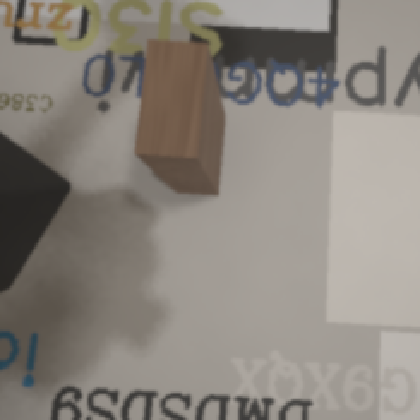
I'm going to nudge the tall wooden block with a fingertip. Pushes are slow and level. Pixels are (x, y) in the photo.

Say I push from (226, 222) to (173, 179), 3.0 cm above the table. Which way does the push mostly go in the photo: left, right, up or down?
left

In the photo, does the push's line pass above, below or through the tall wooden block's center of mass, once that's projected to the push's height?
Below it

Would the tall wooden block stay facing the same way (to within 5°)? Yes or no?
No
